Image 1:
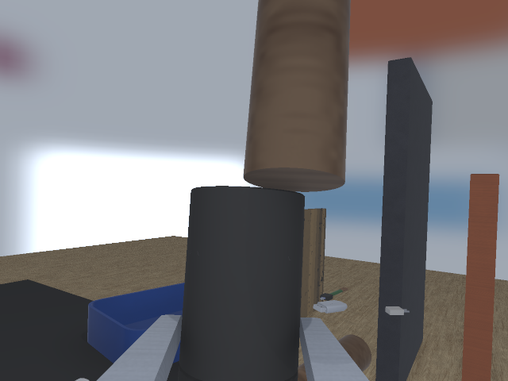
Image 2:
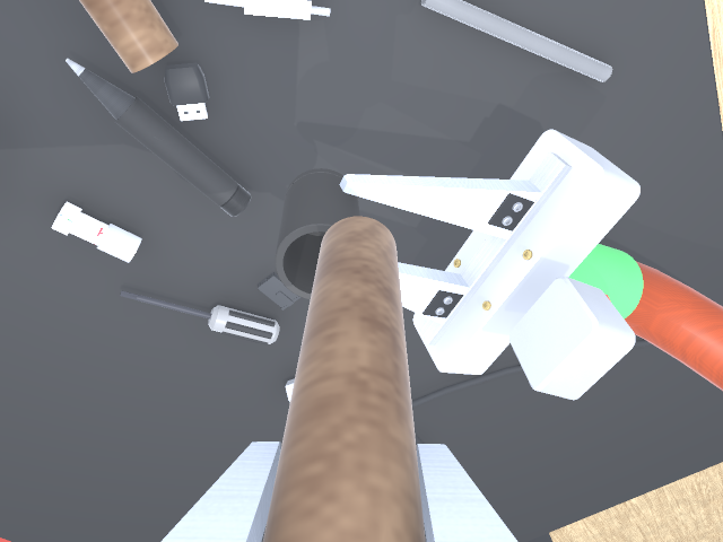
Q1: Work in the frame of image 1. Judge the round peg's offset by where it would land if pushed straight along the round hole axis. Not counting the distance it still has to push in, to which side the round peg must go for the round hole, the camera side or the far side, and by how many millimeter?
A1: To the far side, 8.7 mm.

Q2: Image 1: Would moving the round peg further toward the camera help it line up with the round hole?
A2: No

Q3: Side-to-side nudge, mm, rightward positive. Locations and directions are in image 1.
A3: -12.2 mm

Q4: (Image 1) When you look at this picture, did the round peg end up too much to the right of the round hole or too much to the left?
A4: right

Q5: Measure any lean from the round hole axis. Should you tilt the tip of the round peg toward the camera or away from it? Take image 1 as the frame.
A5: away
